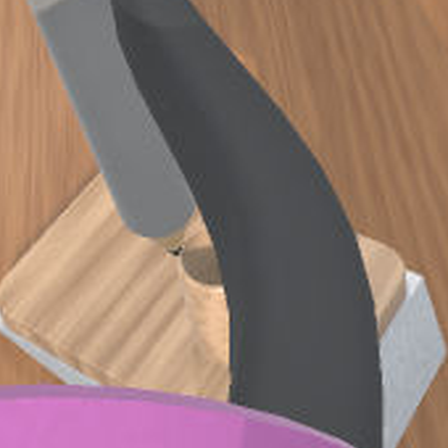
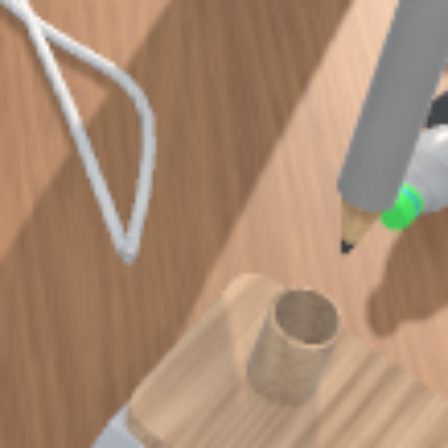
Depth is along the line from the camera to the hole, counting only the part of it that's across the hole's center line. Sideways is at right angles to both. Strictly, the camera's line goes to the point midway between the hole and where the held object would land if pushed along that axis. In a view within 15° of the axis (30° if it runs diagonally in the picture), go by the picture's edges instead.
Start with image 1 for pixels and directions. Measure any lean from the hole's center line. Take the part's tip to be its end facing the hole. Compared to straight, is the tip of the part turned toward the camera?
No
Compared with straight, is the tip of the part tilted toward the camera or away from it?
The tip is tilted 11° away from the camera.
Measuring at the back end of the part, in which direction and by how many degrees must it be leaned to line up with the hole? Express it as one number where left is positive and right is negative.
-3°
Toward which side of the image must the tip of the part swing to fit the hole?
Left
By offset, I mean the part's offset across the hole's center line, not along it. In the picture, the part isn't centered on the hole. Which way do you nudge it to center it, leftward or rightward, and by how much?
Rightward, 9.0 mm
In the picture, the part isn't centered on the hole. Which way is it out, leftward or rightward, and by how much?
Leftward, 9.0 mm
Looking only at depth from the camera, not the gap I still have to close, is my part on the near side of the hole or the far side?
It's on the near side.
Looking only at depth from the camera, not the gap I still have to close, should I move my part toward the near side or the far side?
Toward the far side.
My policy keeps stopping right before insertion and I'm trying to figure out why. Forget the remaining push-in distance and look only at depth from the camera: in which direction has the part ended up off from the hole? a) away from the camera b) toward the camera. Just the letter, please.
b
